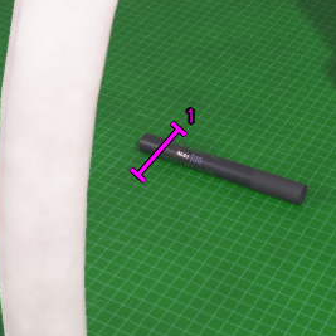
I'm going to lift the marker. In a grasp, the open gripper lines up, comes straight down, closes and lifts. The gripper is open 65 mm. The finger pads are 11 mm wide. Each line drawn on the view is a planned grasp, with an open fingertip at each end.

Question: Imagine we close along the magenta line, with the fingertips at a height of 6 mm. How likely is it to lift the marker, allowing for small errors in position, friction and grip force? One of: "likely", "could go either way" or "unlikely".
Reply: likely
